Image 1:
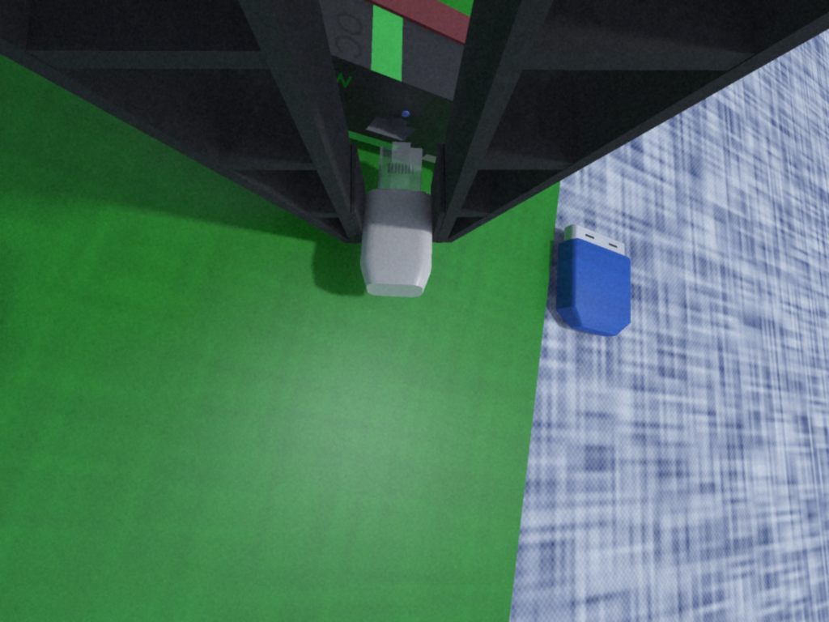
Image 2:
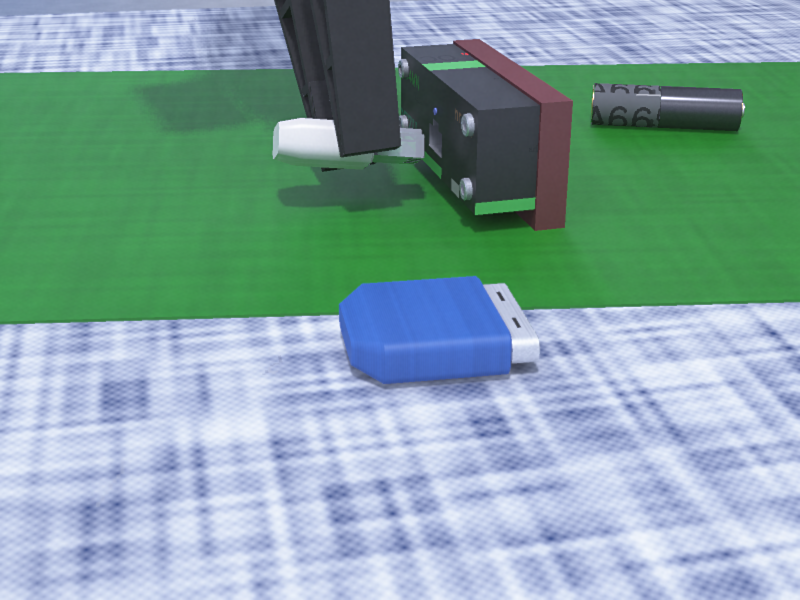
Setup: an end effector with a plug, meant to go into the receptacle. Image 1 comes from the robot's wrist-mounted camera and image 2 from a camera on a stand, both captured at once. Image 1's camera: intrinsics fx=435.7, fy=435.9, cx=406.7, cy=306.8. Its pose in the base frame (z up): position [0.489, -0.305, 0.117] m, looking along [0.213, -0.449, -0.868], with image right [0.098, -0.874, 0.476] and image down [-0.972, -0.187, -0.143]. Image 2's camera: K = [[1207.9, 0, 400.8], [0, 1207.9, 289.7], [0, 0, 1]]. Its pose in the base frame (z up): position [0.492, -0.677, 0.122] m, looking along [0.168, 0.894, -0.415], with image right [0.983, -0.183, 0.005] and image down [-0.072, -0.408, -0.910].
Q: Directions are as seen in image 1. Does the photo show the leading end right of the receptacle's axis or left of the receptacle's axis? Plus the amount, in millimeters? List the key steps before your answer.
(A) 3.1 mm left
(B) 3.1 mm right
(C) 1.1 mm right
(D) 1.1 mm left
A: Leading end at (401, 154), receptacle at (390, 129)
Gap along the axis ≈ 5.9 mm
Pushed straight in, it lands at (401, 135)
Its miss has a component of 11.0 px right
Scale that way ≈ 3.52 px/mm
Offset = 11.0 / 3.52 = 3.1 mm
Answer: B

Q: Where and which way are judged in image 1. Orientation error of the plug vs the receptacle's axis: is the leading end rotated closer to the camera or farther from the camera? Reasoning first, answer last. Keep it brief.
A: If it were straight, the plug would be seen about 61° from end-on
It's seen about 52° from end-on
Its tail end leans 61 - 52 = 9° closer to the camera, so its leading end points farther from the camera
Answer: farther

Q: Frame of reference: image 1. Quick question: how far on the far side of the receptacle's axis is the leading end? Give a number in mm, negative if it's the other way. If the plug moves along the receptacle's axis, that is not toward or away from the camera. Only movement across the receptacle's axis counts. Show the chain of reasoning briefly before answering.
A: Image 1: leading end at (401, 154), receptacle at (390, 129)
Image 2: leading end at (419, 149), receptacle at (435, 140)
Let g be the gap along the axis, d the offset away from image 1's camera, and s the offset to the right in image 1
s ≈ 3.1 mm
In image 1 it looks 6.5 mm out along the axis: 0.85 g + 0.53 d - 0.01 s = 6.5
In image 2 it looks 2.4 mm across the axis (down is positive): 0.99 d - 0.14 s = 2.4
Solving: g = 5.9 mm, d = 2.9 mm
Answer: +2.9

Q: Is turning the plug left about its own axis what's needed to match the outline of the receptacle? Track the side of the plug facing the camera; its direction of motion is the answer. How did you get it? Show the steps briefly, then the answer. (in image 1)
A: Across its leading end, its midline runs from (381, 153) to (421, 155)
Matched to the receptacle, that would run from (383, 147) to (418, 161)
So it's rolled about 27° left
Answer: no

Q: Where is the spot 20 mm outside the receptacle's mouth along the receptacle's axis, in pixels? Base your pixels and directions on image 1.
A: (389, 196)

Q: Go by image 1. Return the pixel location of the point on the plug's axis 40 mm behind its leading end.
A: (395, 285)

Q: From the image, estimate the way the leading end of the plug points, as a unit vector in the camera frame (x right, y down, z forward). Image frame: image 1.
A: [0.04, -0.95, 0.31]

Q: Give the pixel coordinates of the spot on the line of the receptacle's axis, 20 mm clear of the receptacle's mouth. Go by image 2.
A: (368, 145)

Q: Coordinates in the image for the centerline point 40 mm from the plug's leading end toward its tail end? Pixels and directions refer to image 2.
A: (280, 141)

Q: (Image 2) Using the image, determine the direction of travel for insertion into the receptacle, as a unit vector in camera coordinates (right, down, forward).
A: [0.96, -0.11, 0.25]

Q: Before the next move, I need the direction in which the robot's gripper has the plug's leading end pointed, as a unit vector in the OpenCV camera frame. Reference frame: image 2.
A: [0.97, 0.04, 0.22]

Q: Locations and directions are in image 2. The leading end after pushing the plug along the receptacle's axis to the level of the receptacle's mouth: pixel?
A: (439, 148)
